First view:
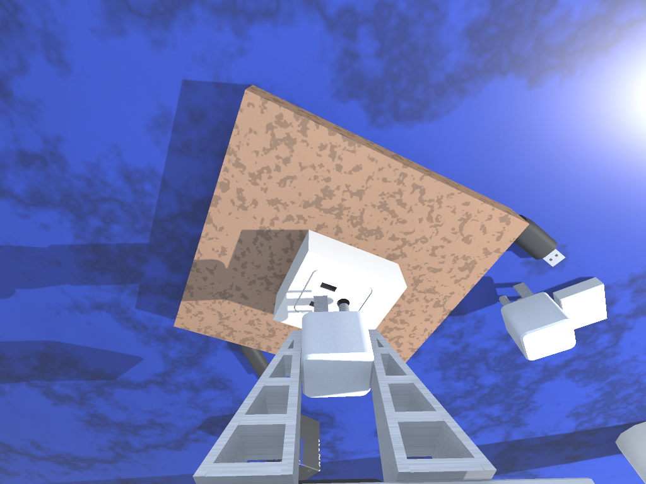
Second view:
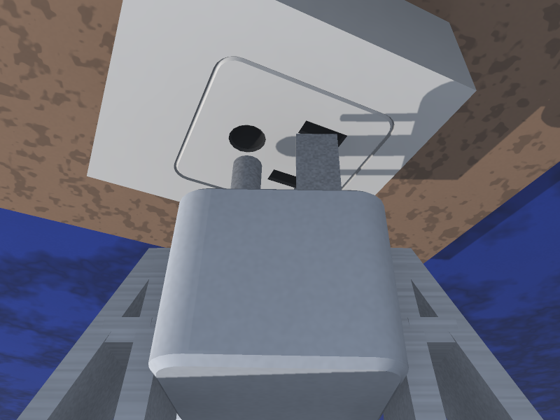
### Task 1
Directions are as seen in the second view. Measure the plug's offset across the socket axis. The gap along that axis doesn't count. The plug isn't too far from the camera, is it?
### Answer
No, it isn't.
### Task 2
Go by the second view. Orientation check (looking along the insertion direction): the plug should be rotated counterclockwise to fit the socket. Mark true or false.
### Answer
False
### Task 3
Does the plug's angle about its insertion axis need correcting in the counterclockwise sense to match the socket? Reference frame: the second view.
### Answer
No.
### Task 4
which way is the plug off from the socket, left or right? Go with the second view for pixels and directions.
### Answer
right
